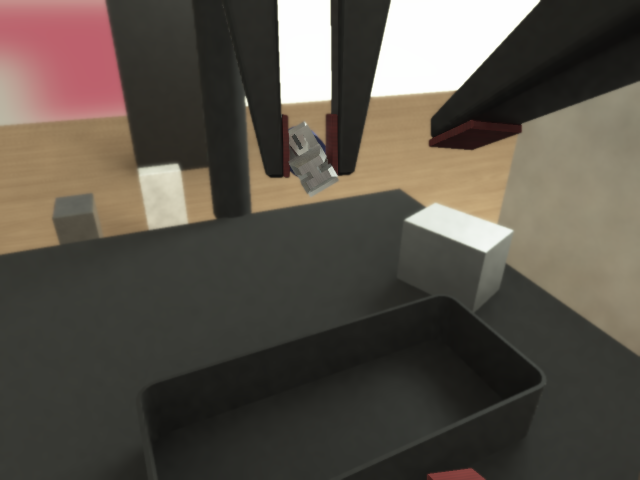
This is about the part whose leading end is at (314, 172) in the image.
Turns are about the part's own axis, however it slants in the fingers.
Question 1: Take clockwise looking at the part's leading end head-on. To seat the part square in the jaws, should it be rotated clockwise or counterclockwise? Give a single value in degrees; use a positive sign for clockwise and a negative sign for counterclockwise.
29
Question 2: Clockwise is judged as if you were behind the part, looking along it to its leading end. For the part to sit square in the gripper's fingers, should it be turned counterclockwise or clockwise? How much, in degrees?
29° counterclockwise
